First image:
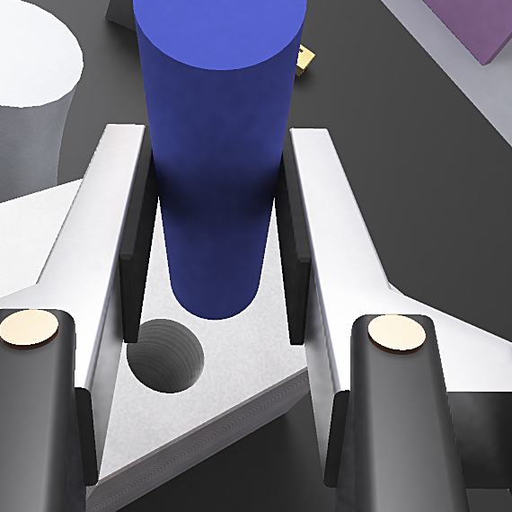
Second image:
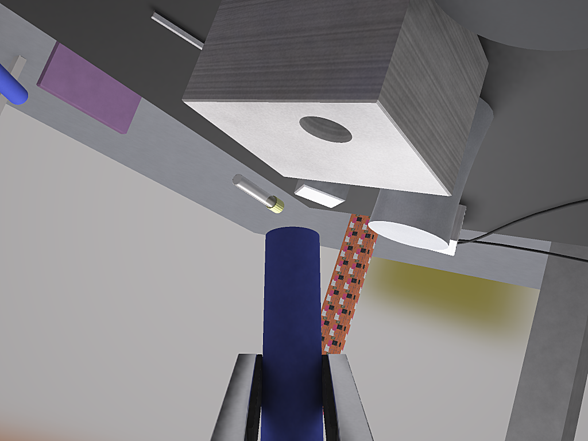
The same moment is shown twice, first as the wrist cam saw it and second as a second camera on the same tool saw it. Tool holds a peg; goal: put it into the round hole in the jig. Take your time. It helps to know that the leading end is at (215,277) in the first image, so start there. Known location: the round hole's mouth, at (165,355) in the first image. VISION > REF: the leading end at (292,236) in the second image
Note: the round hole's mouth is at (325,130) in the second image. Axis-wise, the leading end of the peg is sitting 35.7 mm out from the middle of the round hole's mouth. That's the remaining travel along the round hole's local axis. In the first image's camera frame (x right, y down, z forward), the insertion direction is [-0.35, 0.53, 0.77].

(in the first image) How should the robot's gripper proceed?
Swing the peg's tail end 18 degrees to the right and 11 degrees toward the top of the picture, pivoting on its leading end. Shift the peg 1.0 mm to the right and 0.9 mm toward the top of the picture. Then push it straight in.
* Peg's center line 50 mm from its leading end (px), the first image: (217,136)
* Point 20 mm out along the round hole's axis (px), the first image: (193,313)
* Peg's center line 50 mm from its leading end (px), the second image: (292,415)
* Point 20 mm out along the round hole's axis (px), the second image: (305,188)
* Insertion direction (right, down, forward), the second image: [0.32, -0.93, 0.19]
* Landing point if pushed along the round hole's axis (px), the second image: (328,129)
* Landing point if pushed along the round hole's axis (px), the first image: (161,358)
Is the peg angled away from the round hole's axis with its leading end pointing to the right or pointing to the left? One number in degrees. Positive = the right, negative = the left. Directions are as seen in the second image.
-17
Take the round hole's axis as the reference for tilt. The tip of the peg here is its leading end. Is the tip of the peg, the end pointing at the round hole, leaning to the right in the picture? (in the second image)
No
